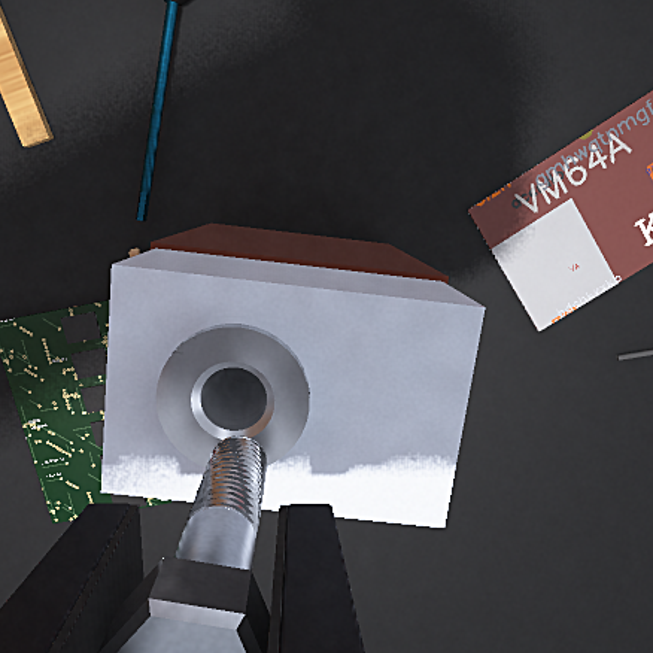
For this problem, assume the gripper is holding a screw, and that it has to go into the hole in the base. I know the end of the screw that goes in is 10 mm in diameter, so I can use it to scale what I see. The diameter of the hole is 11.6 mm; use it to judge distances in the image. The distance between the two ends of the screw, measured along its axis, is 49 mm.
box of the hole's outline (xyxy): [199, 369, 266, 433]
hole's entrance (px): (232, 402)
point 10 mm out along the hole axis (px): (225, 423)
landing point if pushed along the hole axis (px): (239, 457)
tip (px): (238, 461)

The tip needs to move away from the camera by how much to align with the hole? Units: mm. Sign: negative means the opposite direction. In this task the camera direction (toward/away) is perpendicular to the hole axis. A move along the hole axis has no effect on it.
-9

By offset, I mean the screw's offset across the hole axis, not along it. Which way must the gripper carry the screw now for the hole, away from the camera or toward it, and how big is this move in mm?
Toward the camera, 9 mm.
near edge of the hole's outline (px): (241, 370)

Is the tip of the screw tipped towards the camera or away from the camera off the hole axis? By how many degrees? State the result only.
0 degrees

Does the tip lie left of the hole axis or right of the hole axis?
right

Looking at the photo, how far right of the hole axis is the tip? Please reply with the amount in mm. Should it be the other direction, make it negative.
4
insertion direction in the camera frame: [0.00, -0.22, 0.98]
